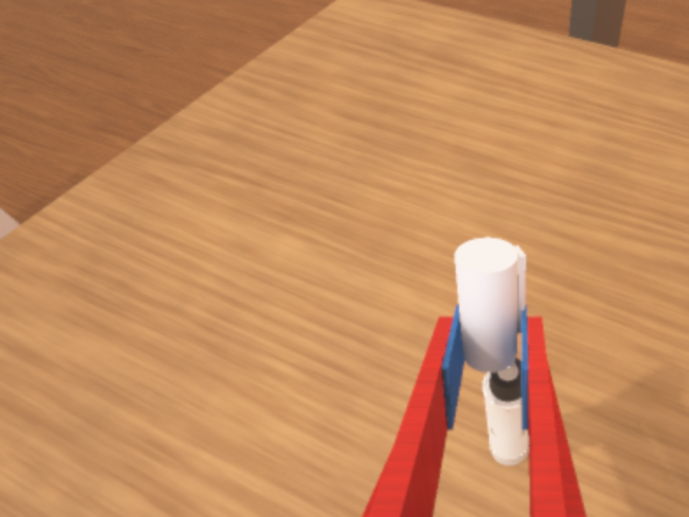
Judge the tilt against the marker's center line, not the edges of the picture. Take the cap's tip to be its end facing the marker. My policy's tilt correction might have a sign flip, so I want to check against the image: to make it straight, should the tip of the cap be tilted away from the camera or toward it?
The tip should be tilted away from the camera.

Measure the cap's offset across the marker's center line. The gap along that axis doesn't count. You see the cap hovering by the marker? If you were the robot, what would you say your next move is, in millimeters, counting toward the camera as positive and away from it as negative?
+2 mm

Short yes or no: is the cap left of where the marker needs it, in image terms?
Yes

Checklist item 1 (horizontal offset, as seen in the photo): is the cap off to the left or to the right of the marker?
Left
